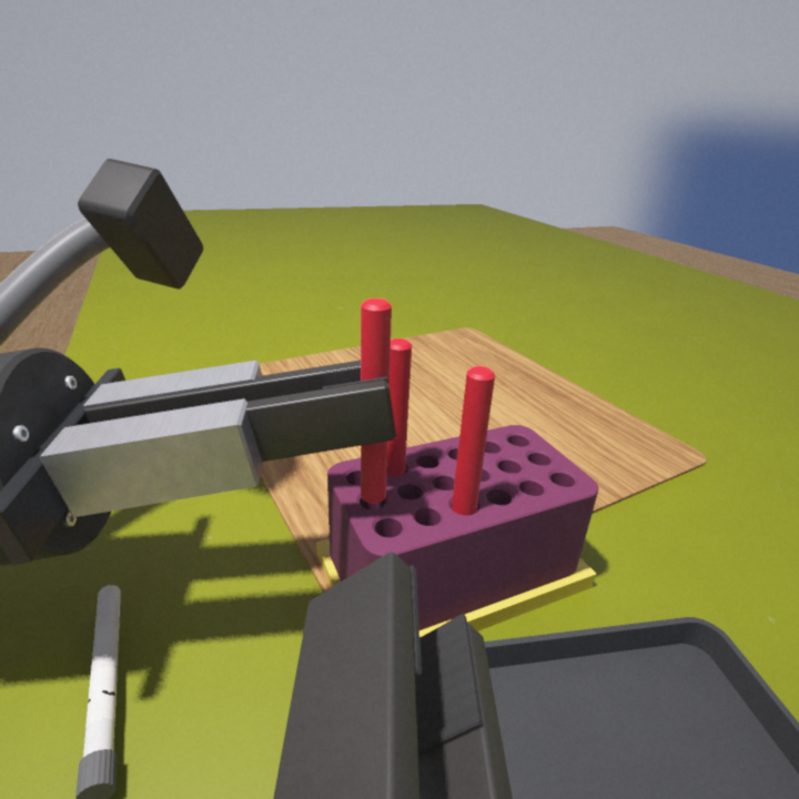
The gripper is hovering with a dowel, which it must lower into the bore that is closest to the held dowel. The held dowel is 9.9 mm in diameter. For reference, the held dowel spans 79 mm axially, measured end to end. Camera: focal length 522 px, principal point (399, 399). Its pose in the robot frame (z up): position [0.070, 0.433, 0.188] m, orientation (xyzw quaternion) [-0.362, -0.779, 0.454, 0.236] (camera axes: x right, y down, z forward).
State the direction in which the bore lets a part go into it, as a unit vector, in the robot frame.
[0.00, 0.00, -1.00]
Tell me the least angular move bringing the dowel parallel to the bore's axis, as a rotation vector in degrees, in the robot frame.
[0, 0, 0]
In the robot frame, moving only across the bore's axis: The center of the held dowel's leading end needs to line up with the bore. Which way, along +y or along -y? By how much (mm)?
-y, 2.2 mm
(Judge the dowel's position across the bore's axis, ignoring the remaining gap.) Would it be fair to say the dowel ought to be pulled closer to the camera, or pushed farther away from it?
pushed
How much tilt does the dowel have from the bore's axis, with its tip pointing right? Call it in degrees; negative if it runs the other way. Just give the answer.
0
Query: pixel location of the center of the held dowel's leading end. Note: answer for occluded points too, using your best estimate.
(373, 497)
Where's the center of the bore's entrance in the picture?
(372, 499)
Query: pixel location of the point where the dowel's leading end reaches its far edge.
(373, 491)
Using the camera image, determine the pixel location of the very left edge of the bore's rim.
(359, 499)
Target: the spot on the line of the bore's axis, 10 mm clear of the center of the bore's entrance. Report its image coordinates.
(373, 479)
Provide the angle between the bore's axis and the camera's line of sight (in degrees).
51 deg
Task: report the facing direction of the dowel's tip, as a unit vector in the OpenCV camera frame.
[-0.04, 0.88, 0.47]
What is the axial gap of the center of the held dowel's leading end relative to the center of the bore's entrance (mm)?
3.4 mm
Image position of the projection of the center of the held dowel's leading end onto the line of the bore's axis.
(372, 492)
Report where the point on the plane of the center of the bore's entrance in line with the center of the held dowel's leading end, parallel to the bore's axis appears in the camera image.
(373, 504)
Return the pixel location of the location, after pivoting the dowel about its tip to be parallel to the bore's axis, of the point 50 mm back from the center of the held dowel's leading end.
(375, 383)
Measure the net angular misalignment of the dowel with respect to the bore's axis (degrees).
0 deg
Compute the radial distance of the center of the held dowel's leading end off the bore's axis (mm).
3.1 mm
